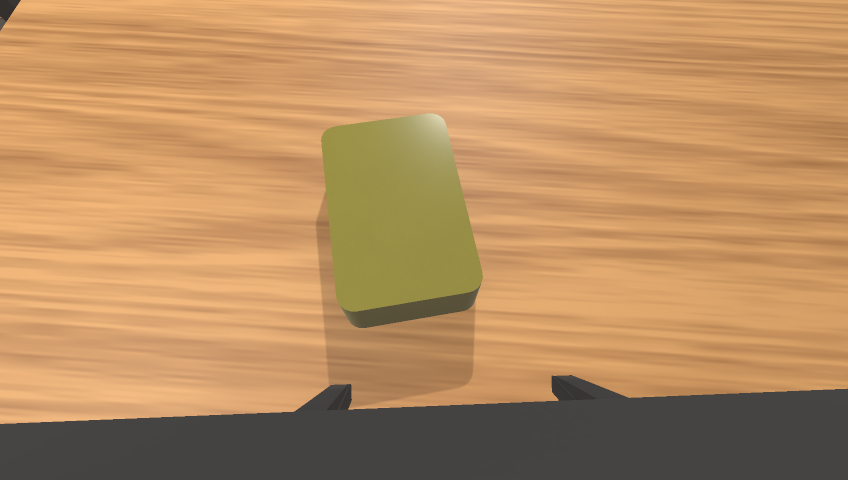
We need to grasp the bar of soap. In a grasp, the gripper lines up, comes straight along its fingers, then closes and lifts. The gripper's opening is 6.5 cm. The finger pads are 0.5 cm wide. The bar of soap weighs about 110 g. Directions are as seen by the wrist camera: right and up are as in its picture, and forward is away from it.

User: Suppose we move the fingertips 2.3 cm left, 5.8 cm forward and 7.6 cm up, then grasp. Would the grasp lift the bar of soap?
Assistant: Yes

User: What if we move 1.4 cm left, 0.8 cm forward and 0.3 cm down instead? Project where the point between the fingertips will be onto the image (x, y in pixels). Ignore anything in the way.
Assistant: (408, 387)

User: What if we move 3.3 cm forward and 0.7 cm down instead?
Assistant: (446, 377)

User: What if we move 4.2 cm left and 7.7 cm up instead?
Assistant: (322, 150)

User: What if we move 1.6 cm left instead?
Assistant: (403, 387)
